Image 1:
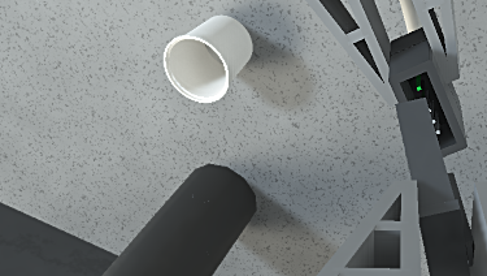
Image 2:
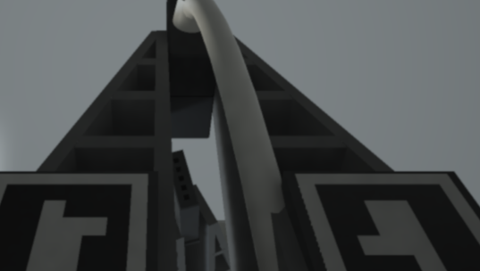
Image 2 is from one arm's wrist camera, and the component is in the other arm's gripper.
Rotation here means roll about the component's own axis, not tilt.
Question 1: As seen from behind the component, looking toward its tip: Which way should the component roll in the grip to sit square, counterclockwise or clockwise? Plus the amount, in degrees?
Clockwise, 11 degrees
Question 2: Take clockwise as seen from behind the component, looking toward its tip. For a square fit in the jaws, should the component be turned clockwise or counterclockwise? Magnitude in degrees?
Clockwise, 11 degrees
